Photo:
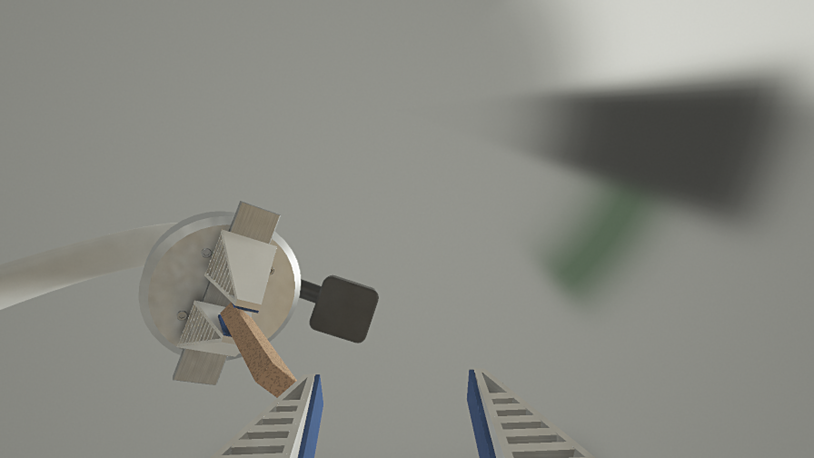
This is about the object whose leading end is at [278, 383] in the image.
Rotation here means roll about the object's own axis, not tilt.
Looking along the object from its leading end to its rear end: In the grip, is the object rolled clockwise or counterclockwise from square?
Clockwise
